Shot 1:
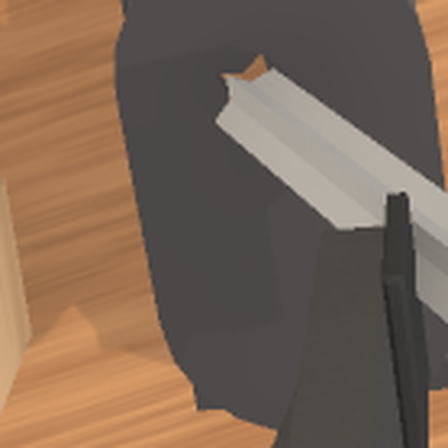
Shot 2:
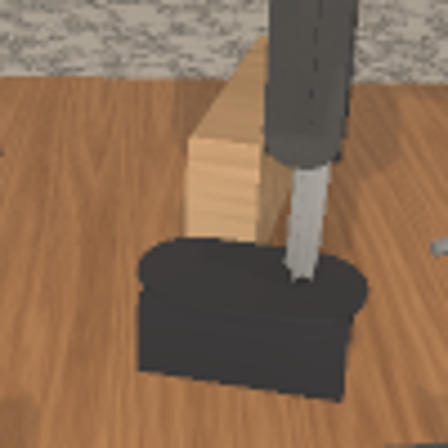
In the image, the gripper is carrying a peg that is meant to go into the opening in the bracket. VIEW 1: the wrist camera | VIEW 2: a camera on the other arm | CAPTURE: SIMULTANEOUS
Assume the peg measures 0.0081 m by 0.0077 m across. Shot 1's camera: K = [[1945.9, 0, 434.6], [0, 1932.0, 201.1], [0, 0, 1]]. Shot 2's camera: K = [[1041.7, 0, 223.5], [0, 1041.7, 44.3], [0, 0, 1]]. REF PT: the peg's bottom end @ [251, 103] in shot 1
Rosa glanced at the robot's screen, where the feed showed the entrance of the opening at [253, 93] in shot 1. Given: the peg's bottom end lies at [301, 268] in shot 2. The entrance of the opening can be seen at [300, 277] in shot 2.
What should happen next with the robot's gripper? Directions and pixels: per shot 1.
Swing the peg's tail end 21.3° left and 12.4° away from the camera, pivoting on its tip. Roll it 23.8° counterclockwise, as seen from its tail end. Then slide it straight in.
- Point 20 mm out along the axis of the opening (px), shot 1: [235, 174]
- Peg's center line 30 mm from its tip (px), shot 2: [310, 193]
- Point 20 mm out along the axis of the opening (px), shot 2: [306, 206]
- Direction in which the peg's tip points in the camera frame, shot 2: [-0.02, 0.73, 0.68]
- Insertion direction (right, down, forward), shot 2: [-0.04, 0.95, 0.32]
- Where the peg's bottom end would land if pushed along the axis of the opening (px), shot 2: [300, 277]
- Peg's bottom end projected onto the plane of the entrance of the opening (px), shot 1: [254, 94]

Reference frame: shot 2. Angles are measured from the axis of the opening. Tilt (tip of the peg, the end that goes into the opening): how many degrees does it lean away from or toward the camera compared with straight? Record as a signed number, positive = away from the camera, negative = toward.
24.5°
